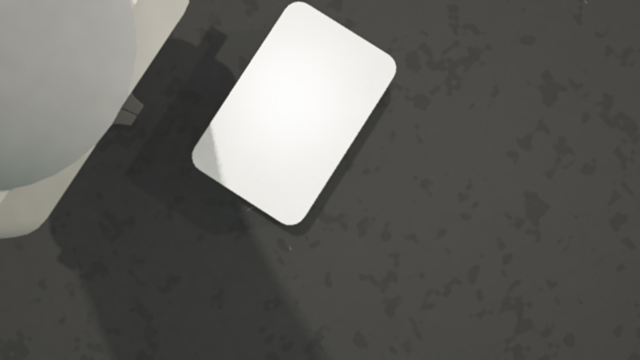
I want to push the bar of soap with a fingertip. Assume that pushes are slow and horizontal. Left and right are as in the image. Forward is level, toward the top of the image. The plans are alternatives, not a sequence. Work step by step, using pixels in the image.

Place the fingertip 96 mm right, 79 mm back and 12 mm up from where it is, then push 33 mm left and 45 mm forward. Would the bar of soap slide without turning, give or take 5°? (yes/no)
Center of mass: (296, 117)
Path: (361, 308) to (277, 193)
Looking along the push, its line passes 24 mm left of the center of mass.
Pushing on the left turns it clockwise.
Answer: no

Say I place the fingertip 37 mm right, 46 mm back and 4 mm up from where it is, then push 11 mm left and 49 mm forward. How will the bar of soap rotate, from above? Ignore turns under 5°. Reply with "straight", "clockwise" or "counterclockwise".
Center of mass: (296, 117)
Path: (216, 222) to (192, 104)
Looking along the push, its line passes 41 mm left of the center of mass.
Pushing on the left turns it clockwise.
Answer: clockwise
